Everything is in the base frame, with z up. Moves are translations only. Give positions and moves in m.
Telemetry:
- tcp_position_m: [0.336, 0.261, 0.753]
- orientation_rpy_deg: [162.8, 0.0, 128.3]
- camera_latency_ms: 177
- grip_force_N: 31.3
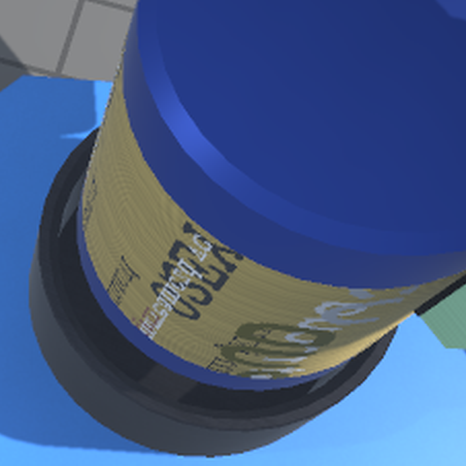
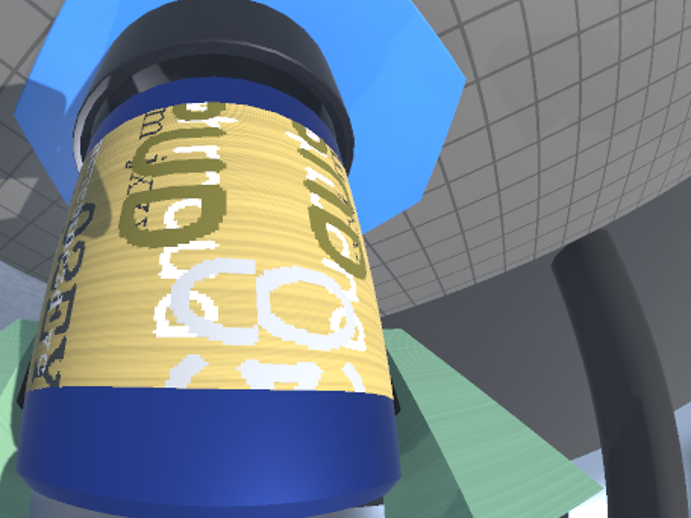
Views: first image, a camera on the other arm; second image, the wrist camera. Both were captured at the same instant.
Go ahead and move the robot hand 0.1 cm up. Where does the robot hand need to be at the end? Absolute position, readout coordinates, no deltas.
[0.336, 0.261, 0.754]
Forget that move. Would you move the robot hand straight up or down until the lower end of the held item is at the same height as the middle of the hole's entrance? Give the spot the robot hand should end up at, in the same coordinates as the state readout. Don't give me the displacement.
[0.336, 0.261, 0.748]
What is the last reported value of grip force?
31.3 N
